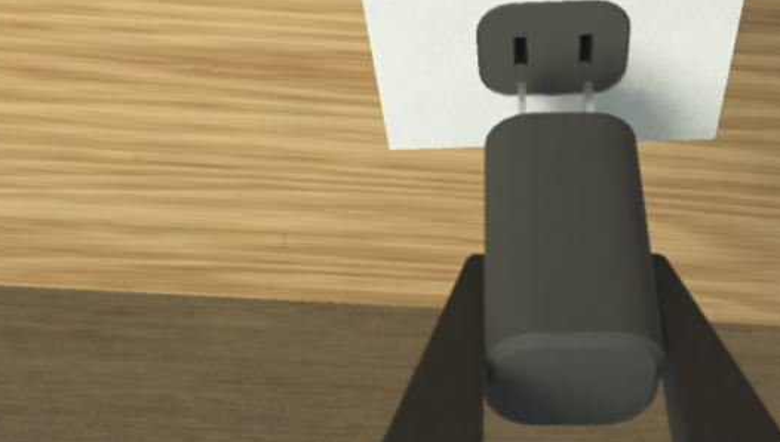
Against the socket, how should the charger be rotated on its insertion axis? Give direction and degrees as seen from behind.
Anticlockwise 2°

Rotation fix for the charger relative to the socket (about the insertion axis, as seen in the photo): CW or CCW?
CCW

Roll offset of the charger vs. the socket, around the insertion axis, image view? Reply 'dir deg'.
cw 2

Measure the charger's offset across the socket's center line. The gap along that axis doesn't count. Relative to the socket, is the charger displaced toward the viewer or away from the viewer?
Away from the viewer

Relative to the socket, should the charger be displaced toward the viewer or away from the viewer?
Toward the viewer

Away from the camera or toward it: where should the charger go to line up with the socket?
Toward it
